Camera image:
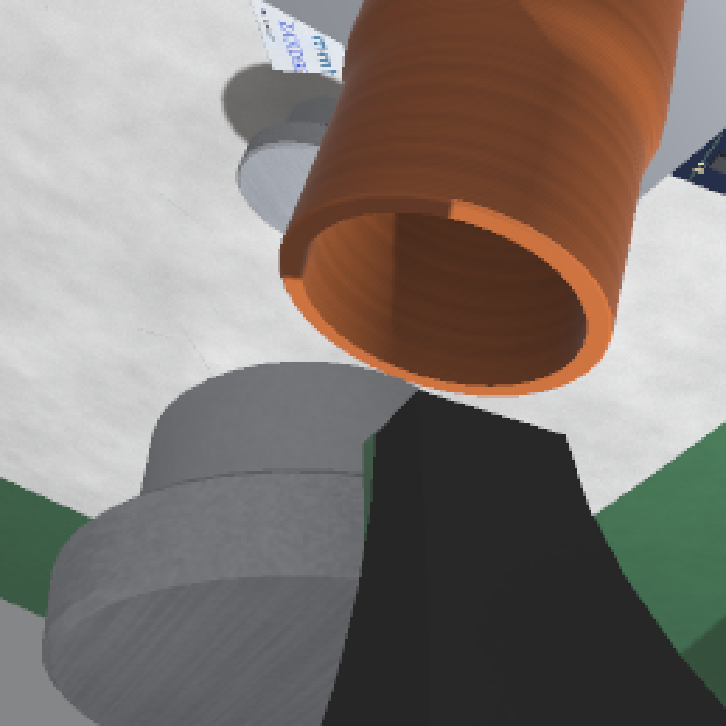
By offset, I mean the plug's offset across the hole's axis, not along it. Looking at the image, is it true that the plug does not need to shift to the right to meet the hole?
No
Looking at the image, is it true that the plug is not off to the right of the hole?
Yes
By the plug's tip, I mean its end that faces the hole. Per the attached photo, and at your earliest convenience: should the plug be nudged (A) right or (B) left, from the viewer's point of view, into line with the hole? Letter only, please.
A
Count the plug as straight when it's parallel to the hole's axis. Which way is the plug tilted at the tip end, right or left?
Left
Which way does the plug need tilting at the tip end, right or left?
Right
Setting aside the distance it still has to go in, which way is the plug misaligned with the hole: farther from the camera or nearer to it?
Nearer
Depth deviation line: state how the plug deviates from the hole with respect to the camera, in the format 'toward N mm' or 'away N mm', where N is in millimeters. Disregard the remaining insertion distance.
toward 8.4 mm
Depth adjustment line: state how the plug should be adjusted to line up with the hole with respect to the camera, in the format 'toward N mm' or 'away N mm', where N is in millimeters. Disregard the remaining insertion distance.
away 8.4 mm
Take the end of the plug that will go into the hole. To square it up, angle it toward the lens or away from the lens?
Toward the lens
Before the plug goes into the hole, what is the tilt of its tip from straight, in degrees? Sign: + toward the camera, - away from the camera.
-10°
